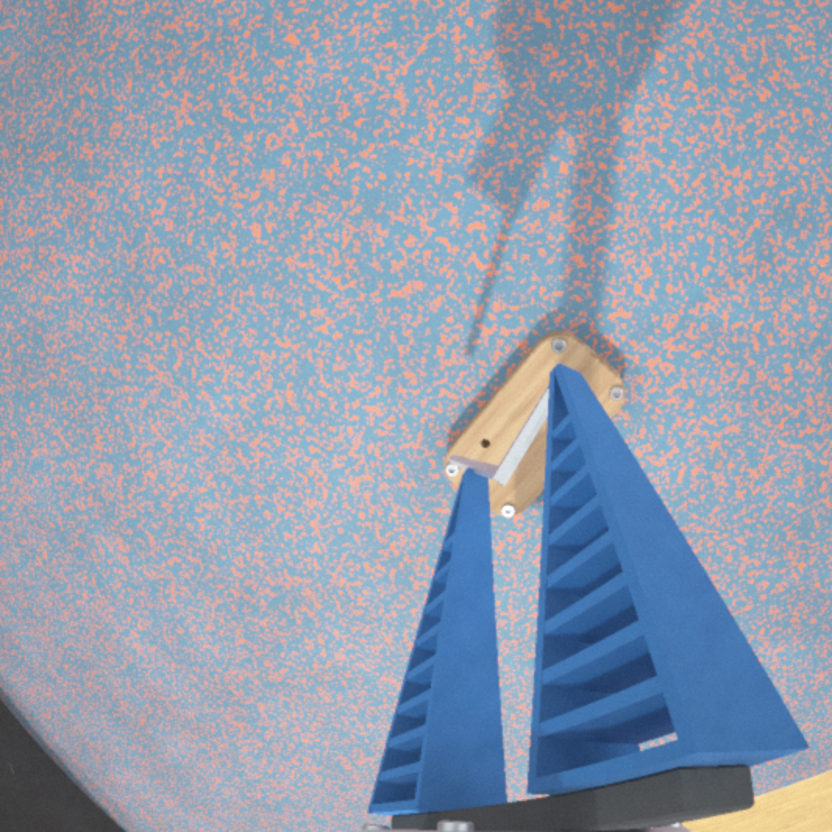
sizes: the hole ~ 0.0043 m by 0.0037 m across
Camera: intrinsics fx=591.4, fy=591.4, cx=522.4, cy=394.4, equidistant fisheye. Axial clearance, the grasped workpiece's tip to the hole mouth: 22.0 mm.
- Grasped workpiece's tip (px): (453, 459)
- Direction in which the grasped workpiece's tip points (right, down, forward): [-0.26, 0.06, 0.96]
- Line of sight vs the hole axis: 24°
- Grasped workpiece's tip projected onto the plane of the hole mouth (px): (461, 435)
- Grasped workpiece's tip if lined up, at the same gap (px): (479, 467)
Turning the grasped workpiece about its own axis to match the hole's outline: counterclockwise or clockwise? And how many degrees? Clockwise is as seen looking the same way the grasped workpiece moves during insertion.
Unclear from this view: somewhere between 12° clockwise and 30° counterclockwise. I'd look again from closer, or from another side.
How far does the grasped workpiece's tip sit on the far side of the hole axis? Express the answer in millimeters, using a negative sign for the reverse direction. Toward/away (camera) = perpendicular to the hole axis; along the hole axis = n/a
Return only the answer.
-0.3
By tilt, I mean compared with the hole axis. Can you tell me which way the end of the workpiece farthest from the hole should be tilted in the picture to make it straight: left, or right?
Left
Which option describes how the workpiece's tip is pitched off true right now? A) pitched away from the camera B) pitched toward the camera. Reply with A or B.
A
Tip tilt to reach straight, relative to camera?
26° toward the camera.
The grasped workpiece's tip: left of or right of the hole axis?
Left
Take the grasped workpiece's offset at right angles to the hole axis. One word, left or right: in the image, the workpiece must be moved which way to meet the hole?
right
